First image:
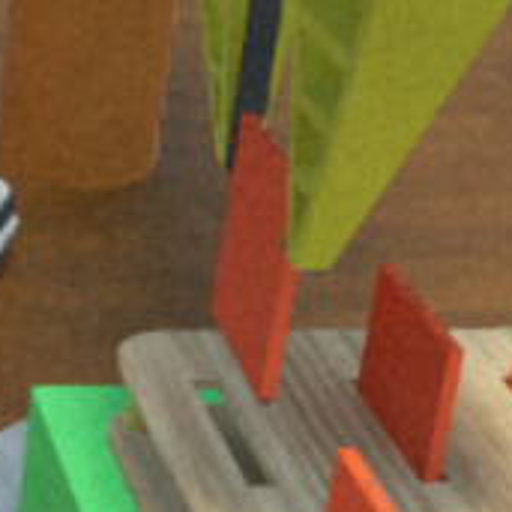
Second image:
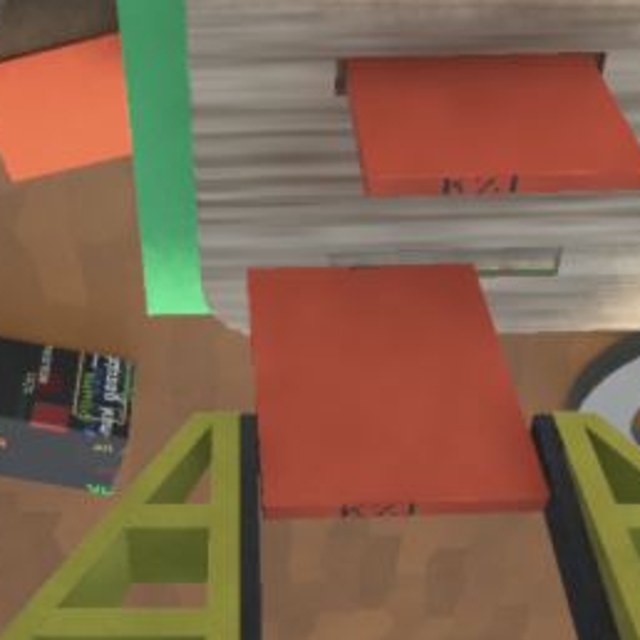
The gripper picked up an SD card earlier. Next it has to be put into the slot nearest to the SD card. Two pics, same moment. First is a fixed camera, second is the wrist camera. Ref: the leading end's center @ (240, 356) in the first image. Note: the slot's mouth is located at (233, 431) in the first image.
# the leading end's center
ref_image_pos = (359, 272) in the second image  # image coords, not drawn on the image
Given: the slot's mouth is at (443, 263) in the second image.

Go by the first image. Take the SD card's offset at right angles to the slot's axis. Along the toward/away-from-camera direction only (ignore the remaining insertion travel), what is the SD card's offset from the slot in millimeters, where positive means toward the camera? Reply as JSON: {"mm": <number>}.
{"mm": -10.8}
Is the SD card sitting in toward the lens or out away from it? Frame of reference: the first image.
out
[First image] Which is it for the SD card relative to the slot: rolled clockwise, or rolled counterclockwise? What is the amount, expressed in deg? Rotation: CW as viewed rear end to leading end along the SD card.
1 degree clockwise
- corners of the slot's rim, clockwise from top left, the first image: (190, 380), (219, 380), (279, 486), (248, 487)
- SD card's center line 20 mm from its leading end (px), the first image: (262, 229)
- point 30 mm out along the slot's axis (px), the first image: (265, 232)
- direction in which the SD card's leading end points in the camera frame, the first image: [-0.09, 0.93, 0.36]
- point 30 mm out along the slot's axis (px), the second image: (494, 466)
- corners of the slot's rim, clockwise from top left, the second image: (328, 251), (563, 246), (557, 276), (326, 281)
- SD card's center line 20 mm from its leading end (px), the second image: (386, 406)
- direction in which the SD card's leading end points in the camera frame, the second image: [-0.04, -0.66, 0.75]
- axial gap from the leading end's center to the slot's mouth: 5.6 mm
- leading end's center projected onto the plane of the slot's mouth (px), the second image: (354, 240)
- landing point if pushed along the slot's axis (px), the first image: (235, 390)
